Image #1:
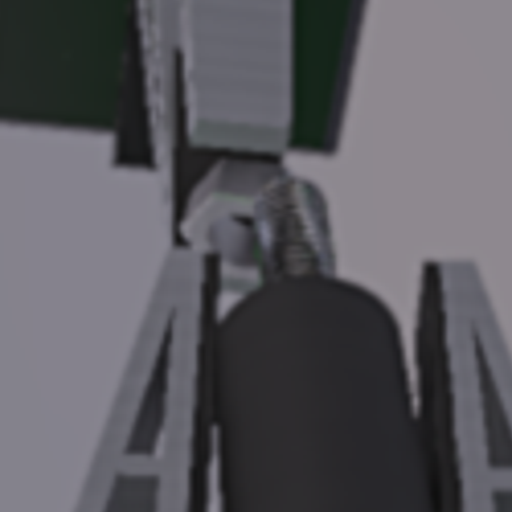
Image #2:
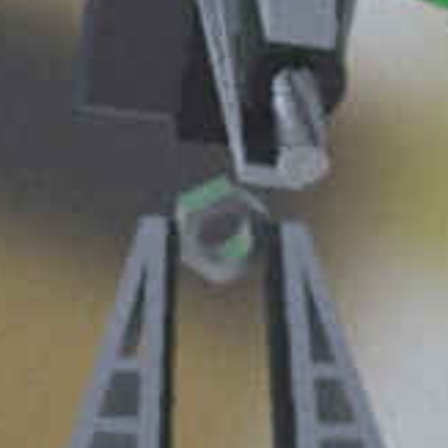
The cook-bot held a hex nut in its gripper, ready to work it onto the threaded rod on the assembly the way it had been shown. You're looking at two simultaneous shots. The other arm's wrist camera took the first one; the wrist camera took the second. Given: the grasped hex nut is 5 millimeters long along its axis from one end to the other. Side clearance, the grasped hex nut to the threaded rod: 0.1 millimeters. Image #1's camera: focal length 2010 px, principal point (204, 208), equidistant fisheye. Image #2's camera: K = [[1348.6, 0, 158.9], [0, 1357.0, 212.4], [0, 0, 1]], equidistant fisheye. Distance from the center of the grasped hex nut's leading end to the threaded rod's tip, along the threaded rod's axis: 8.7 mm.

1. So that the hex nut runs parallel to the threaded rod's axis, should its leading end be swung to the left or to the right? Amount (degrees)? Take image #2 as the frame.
10.1° right
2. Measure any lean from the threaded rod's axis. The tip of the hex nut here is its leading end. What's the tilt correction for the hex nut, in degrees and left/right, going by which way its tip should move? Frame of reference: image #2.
10.1° right
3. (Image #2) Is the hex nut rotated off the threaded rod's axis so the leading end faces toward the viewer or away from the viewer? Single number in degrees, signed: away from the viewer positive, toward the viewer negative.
12.8
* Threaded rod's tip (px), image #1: (289, 205)
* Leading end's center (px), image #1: (242, 241)
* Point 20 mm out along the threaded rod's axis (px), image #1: (273, 72)
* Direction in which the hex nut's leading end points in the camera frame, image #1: [-0.22, 0.66, -0.72]
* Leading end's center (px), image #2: (217, 220)
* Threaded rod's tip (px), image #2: (303, 165)
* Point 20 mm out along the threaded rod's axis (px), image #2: (314, 274)
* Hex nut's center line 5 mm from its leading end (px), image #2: (224, 238)
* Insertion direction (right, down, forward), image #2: [0.03, -0.61, 0.79]
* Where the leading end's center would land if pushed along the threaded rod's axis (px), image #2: (216, 175)
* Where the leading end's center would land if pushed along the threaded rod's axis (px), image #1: (248, 305)
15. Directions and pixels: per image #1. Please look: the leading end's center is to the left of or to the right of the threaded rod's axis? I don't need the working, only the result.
Left
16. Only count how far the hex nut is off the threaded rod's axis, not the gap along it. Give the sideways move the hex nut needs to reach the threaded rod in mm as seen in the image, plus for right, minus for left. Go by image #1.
+4.1 mm
